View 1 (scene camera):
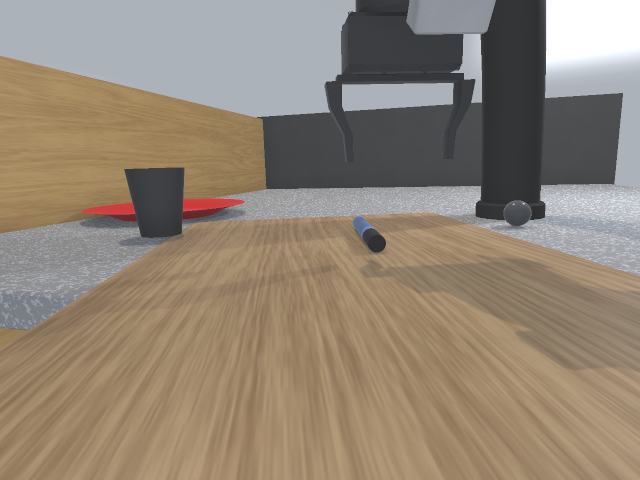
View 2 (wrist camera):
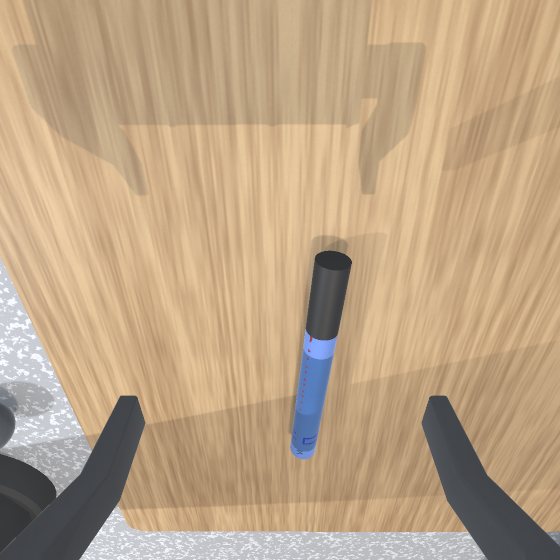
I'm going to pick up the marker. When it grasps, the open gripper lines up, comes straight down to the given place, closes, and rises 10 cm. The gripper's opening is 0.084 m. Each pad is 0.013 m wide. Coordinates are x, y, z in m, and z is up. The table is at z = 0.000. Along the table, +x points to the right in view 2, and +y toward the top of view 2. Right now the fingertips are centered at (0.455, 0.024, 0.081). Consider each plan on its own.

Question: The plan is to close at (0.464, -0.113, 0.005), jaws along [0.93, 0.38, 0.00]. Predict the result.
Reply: A finger catches its edge, and pushes it aside.

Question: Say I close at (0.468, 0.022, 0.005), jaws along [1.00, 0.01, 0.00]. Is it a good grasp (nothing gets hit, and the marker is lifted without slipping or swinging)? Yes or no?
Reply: Yes

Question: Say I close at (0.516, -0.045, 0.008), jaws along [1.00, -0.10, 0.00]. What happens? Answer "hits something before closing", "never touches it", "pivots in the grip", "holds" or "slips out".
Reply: hits something before closing

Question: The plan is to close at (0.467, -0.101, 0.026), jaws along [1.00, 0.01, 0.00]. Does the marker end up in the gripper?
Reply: No

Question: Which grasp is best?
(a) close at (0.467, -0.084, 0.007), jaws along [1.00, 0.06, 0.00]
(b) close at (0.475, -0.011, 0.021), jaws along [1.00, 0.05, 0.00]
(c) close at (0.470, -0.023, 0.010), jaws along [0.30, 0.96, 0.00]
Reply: (a)
